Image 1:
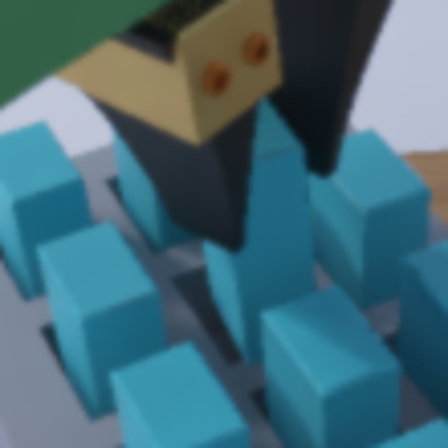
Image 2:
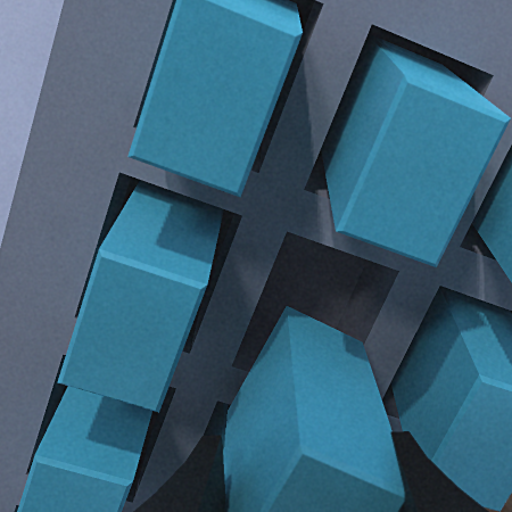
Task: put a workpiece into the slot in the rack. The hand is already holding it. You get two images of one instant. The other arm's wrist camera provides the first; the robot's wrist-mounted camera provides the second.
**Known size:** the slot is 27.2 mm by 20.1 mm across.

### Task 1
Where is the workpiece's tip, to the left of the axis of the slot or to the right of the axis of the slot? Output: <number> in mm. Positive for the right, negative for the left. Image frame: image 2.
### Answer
-3.7
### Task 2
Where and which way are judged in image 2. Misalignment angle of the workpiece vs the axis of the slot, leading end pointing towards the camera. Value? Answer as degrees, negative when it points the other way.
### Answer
-6
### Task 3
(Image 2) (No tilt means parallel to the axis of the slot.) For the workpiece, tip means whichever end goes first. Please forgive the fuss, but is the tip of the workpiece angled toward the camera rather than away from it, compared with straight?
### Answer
No
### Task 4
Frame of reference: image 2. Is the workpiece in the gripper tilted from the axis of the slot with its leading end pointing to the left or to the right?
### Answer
Left
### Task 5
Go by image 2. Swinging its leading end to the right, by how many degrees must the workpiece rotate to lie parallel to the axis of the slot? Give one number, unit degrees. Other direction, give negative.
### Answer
+2
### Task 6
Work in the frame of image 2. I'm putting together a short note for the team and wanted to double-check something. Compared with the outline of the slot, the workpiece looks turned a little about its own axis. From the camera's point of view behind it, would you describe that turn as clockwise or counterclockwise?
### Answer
Clockwise
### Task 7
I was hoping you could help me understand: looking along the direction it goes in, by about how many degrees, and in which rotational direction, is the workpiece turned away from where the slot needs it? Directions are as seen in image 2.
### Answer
7° clockwise
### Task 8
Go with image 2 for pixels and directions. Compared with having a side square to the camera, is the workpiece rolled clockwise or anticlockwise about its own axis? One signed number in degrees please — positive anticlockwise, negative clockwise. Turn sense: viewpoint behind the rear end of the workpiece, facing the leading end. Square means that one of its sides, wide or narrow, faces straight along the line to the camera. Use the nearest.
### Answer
-33
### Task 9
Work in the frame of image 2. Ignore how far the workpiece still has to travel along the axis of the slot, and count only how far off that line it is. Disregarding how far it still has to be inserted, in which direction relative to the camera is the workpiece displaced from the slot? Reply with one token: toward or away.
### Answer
away
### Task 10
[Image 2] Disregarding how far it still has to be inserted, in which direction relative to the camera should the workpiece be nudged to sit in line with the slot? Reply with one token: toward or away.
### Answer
toward
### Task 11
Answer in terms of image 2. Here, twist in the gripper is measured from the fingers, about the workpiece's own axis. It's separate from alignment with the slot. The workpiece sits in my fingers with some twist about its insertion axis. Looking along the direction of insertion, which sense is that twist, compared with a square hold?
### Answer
Clockwise
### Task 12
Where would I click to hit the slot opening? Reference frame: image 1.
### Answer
[244, 302]
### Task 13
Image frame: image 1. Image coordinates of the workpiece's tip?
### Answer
[267, 322]
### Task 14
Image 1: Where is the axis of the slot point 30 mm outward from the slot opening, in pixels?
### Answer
[234, 184]
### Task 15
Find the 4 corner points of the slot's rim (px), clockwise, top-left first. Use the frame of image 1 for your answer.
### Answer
[169, 278], [259, 244], [323, 327], [228, 366]
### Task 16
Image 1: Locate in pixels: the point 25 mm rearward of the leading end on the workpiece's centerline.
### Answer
[251, 215]
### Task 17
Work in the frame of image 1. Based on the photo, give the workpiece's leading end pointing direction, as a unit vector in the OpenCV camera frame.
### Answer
[0.08, 0.75, 0.66]
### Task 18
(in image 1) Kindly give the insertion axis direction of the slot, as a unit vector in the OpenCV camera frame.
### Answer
[0.02, 0.69, 0.73]
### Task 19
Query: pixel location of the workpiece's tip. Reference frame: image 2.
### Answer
[294, 375]
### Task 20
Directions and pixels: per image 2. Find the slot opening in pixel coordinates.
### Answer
[313, 319]
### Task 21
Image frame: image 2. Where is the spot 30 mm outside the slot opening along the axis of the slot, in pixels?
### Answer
[322, 428]
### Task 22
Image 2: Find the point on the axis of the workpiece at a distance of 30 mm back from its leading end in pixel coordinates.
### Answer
[304, 476]
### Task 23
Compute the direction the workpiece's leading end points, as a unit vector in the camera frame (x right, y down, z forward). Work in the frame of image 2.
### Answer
[-0.09, -0.28, 0.96]
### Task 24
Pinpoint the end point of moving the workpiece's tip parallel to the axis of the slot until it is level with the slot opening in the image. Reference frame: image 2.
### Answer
[294, 365]
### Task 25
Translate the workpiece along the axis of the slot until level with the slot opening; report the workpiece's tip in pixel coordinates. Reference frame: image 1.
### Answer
[268, 333]
